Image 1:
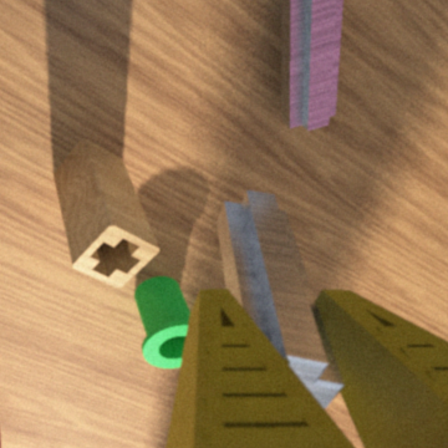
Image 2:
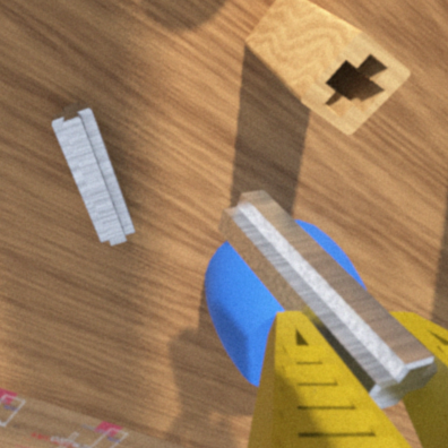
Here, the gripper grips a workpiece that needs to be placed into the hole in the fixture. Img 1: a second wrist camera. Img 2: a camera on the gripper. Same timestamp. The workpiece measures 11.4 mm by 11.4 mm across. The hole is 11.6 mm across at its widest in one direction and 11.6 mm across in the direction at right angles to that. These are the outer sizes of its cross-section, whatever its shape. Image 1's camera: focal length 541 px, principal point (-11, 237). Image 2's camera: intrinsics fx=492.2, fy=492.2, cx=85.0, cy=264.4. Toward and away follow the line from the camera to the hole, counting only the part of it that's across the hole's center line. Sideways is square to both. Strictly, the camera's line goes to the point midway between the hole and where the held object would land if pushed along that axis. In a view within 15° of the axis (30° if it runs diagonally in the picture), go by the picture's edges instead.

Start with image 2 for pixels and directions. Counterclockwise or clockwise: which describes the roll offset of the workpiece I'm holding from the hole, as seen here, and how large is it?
Counterclockwise, 29°.

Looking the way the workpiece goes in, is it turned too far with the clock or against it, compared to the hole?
Against it

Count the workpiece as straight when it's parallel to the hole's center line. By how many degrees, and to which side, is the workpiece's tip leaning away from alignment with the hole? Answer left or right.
9 degrees, left

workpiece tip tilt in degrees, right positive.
-9

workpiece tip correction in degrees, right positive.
9

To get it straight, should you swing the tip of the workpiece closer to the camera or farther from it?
farther

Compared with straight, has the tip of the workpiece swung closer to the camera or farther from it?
closer

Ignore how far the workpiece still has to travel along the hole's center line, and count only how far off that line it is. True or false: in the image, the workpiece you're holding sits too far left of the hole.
True

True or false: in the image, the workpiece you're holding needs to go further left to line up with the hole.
False

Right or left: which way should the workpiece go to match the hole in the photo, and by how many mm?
Right, 30 mm
